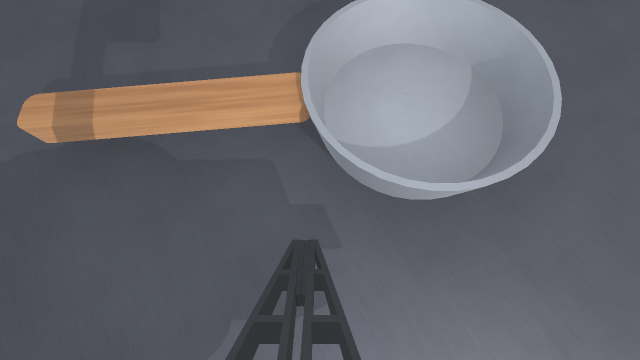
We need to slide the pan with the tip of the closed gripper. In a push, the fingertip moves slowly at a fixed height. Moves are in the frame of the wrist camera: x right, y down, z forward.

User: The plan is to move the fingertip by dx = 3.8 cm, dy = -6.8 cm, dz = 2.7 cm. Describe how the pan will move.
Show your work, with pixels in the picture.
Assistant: The push goes from (305, 245) to (379, 104).
In the picture, it goes mostly up.
The center of mass is at (389, 102). Projected to the push's height, it's at (393, 88).
The push's line passes through the center of mass.
Pushing up, through the center of mass, slides it with almost no turn.
Answer: It slides along with almost no turn.
